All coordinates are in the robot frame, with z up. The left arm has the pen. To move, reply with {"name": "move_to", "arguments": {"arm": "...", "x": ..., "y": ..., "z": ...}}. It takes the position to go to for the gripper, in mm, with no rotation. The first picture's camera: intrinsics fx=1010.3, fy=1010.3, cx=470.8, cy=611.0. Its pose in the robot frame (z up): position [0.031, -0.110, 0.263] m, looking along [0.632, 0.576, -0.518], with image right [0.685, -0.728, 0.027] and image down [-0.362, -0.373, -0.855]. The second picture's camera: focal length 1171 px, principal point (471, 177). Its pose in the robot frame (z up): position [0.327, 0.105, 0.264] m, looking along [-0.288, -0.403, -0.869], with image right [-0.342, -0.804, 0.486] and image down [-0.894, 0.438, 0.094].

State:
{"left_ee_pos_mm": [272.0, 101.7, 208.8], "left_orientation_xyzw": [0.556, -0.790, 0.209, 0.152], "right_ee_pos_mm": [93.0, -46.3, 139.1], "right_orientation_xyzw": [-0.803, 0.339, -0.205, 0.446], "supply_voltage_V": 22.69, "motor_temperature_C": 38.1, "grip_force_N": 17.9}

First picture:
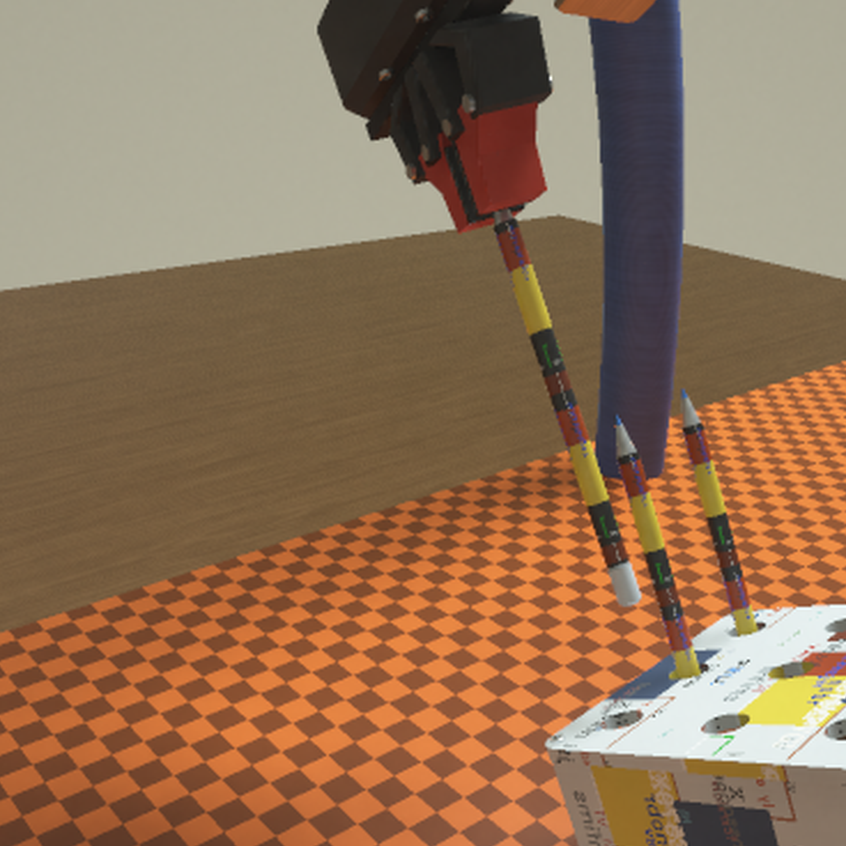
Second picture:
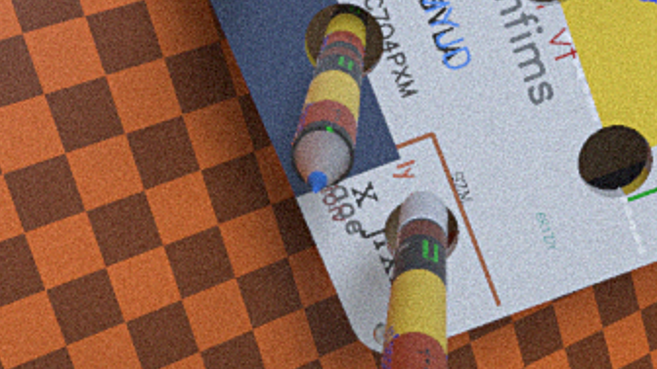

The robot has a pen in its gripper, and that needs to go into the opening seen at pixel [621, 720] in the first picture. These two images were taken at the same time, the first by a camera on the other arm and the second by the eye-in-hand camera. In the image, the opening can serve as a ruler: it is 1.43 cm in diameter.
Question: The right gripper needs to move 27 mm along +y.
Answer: {"name": "move_to", "arguments": {"arm": "right", "x": 93.0, "y": -19.3, "z": 139.1}}

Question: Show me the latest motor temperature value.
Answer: 38.1 C
